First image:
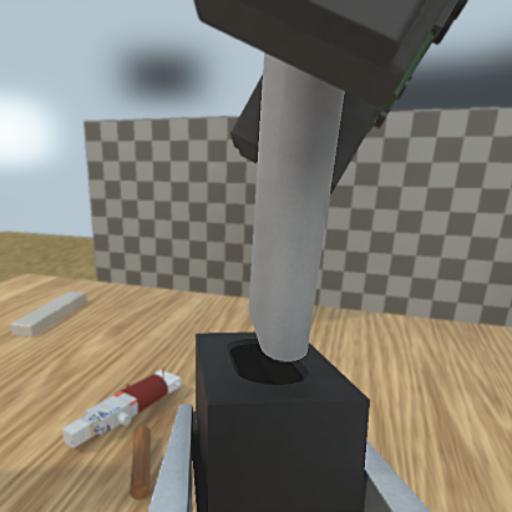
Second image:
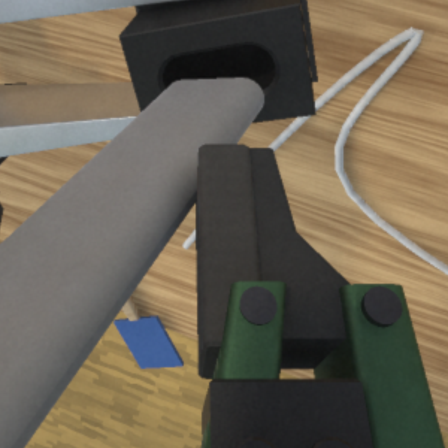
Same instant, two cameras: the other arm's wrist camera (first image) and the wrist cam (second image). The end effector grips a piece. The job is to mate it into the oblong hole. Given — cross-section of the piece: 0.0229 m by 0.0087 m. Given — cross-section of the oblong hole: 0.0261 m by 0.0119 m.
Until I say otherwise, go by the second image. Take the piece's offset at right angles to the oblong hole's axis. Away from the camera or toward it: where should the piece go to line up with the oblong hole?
Toward it

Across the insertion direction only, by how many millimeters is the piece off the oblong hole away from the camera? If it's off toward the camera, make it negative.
+2.0 mm

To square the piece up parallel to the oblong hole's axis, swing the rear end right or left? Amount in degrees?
15° right

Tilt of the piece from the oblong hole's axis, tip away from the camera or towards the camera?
towards

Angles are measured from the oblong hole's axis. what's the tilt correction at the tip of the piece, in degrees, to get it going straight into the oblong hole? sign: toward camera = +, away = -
-6°

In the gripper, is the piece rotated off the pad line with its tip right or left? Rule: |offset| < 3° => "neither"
right

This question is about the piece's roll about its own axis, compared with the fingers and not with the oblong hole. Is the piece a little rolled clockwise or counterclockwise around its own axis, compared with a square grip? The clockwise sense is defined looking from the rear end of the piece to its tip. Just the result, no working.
counterclockwise

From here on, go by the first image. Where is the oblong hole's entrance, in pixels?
(263, 358)

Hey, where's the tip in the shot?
(275, 333)

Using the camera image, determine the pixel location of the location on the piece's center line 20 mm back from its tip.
(284, 239)

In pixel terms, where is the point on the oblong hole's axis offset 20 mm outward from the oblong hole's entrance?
(266, 261)

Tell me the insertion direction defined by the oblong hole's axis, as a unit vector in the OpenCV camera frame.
[0.01, 0.98, 0.21]

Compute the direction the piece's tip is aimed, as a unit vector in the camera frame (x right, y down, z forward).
[0.00, 0.88, 0.47]

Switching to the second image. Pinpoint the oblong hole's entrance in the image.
(217, 76)

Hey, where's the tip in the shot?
(216, 94)

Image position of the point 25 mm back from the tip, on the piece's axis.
(165, 152)

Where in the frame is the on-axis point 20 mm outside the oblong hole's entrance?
(206, 115)

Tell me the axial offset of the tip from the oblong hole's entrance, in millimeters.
5.3

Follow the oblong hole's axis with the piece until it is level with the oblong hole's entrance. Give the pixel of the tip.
(218, 85)

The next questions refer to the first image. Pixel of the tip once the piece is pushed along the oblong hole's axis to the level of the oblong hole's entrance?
(274, 358)
